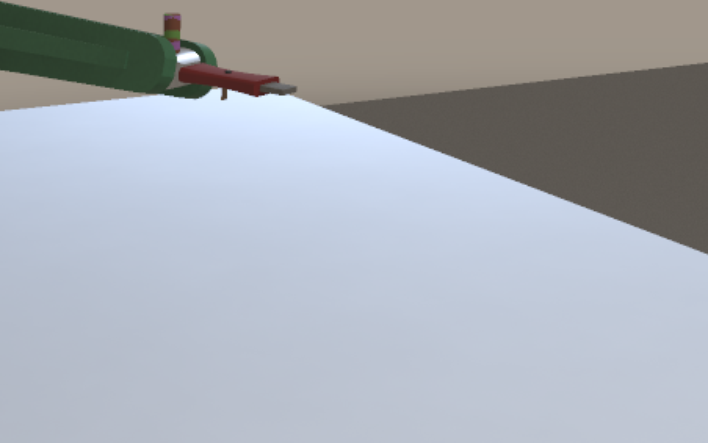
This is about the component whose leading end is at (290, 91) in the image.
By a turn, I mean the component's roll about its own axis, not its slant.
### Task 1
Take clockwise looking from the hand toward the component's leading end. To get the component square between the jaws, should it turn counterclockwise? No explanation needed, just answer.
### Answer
yes

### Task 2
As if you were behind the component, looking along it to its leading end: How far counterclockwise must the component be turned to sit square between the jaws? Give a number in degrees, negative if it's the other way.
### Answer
14
